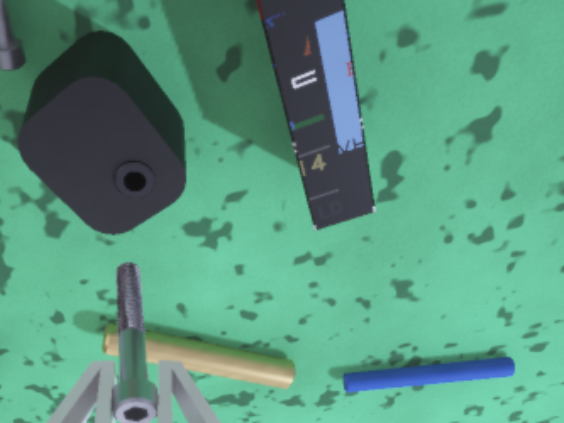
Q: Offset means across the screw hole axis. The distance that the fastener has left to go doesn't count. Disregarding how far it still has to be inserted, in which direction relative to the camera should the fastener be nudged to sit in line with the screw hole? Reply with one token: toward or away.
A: away
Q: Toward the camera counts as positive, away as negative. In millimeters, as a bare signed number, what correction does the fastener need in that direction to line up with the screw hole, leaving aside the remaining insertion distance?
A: -3
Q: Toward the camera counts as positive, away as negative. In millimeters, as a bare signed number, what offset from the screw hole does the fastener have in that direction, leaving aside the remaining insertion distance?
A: 3
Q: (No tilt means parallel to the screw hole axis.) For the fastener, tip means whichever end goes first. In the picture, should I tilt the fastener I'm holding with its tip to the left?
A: No
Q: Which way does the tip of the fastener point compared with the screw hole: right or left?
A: Left
